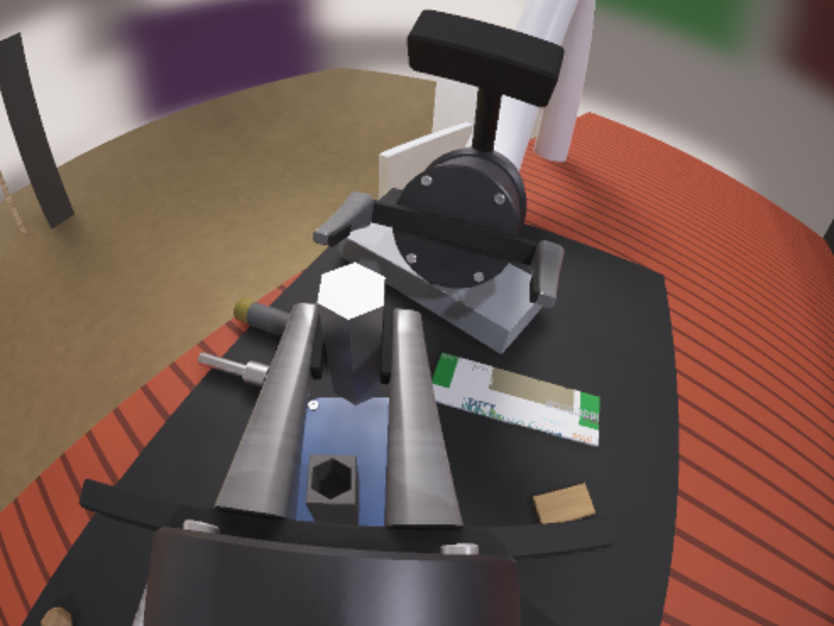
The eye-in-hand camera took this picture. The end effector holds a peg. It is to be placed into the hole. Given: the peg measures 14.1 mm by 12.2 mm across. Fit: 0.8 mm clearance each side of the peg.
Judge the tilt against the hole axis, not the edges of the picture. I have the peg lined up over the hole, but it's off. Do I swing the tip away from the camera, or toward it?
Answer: Toward the camera.

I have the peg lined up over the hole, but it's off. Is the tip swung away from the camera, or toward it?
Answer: Away from the camera.

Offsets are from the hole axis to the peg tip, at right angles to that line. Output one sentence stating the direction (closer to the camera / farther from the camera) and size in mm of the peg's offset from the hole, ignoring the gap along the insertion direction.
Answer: The peg is 8.3 mm farther from the camera.

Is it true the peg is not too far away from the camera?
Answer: No

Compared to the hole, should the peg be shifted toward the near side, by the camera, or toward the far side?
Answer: Toward the near side, 8.3 mm.

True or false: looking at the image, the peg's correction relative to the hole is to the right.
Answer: False
